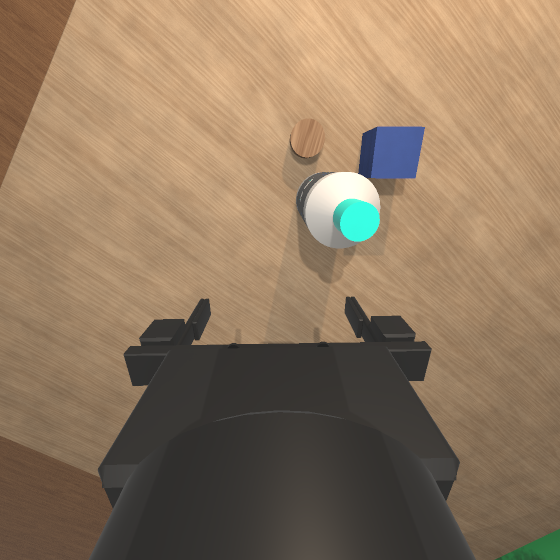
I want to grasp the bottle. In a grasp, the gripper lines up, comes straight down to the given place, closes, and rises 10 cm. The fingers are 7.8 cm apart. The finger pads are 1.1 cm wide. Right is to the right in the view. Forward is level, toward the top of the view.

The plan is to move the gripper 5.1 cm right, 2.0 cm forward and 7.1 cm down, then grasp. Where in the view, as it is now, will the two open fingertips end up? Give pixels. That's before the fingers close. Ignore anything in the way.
(292, 242) and (388, 241)

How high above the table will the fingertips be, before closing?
15.1 cm

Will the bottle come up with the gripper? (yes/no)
no

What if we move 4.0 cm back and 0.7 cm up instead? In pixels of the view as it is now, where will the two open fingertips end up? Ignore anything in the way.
(214, 369) and (341, 367)

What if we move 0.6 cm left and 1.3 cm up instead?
(192, 317) and (338, 315)
